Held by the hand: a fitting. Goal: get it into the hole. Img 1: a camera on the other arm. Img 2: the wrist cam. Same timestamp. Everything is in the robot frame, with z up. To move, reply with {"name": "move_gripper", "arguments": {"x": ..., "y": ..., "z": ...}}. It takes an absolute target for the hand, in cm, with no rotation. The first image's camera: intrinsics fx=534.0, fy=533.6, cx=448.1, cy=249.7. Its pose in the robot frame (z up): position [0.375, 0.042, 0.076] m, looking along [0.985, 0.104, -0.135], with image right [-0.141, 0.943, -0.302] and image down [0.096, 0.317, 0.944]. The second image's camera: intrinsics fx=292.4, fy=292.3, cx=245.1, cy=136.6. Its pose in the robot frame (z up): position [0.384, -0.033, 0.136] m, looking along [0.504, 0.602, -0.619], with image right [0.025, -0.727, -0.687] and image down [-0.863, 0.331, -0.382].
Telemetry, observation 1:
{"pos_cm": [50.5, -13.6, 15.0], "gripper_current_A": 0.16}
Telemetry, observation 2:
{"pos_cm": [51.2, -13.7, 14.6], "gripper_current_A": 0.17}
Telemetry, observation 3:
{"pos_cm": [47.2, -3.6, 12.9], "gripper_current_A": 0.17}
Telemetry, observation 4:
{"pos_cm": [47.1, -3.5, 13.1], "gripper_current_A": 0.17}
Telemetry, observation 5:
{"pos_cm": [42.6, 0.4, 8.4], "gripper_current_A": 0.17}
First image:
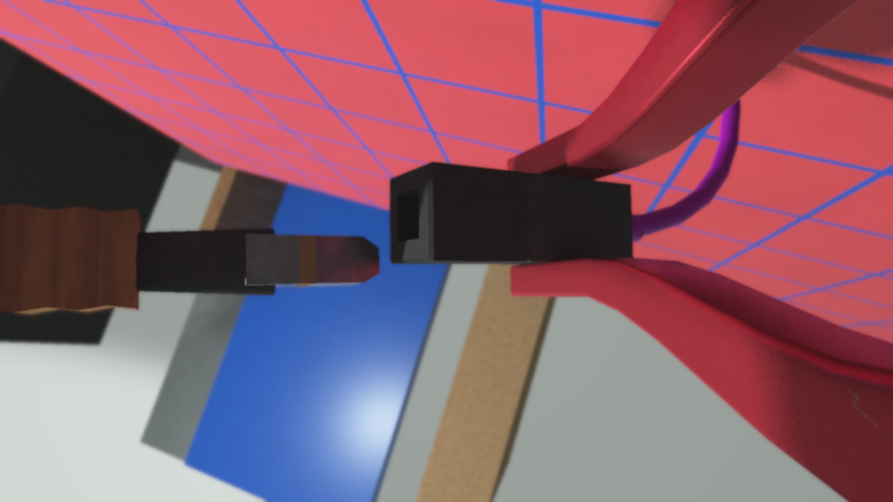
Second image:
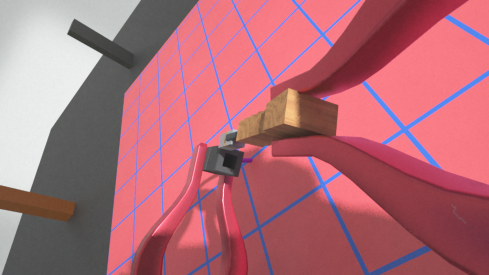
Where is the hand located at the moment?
[42.6, 0.4, 8.4]
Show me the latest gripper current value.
0.17 A
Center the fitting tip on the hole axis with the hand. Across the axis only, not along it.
{"name": "move_gripper", "arguments": {"x": 42.1, "y": 0.5, "z": 7.9}}
